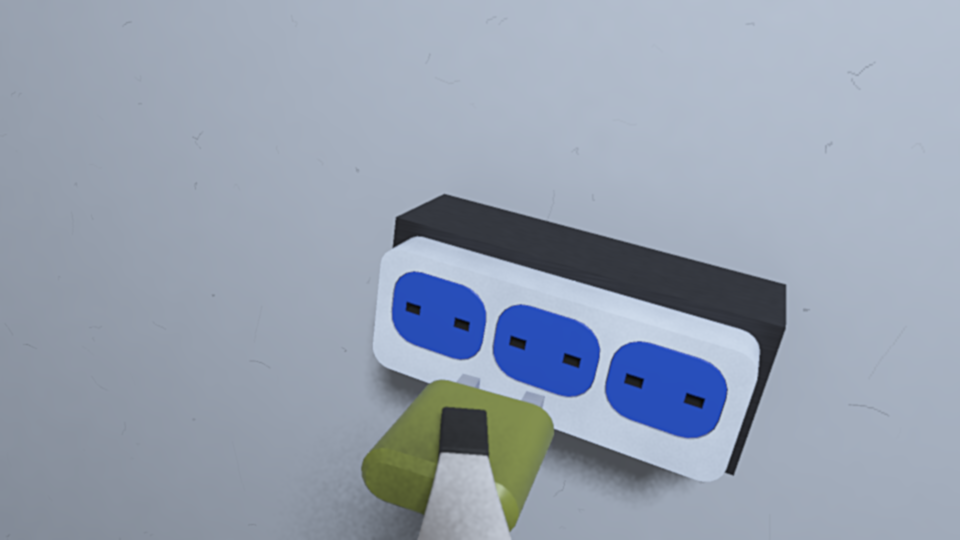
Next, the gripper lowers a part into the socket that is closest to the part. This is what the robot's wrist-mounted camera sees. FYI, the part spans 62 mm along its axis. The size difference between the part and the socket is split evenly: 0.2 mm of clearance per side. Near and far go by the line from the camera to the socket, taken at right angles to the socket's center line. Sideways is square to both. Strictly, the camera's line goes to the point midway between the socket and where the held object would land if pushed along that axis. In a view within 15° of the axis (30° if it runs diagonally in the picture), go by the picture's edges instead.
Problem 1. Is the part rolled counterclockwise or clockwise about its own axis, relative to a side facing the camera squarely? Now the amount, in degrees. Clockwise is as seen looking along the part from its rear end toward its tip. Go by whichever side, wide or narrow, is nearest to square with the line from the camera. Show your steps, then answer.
Across its tip, its midline runs from (462, 378) to (544, 400)
Square to the camera, that would run from (467, 365) to (539, 413)
So it's rolled about 21° counterclockwise
=> Counterclockwise, 21 deg
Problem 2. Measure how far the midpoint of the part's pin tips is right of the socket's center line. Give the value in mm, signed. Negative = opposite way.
-3.4
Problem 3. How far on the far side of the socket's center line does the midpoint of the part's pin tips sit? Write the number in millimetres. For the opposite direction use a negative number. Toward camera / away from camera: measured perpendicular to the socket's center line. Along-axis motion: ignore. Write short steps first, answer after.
Tip at (502, 389), socket at (544, 351)
Gap along the axis ≈ 41.4 mm
Pushed straight in, it lands at (541, 339)
Its miss has a component of 7.6 px towards the camera
Scale that way ≈ 2.26 px/mm
Offset = 7.6 / 2.26 = 3.4 mm
=> -3.4
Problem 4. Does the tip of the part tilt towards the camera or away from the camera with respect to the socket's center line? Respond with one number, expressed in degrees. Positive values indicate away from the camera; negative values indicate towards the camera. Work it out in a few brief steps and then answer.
Tip at (502, 389)
10 mm back along its center line: (494, 403)
If it were straight, that would be at (491, 403)
The difference has a component of 2.1 px towards the camera
At about 2.57 px/mm, that's 2.1 / 2.57 = 0.8 mm
Its rear end leans asin(0.8 / 10) = 5° that way, so its tip points away from the camera
=> 5
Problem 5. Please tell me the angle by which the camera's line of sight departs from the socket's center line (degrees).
31 deg
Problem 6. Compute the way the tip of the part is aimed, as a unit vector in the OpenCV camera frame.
[0.31, -0.27, 0.91]
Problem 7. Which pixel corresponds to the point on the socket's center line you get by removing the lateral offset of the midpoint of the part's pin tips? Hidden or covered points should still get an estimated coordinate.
(506, 402)
